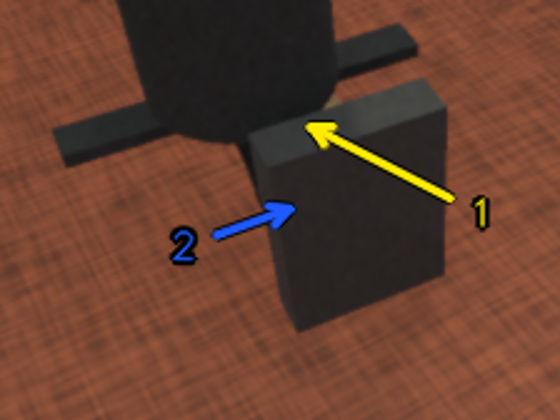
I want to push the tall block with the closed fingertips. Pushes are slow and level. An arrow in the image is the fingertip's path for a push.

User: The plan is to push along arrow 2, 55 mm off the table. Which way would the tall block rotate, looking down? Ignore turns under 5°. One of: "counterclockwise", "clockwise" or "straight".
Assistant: straight
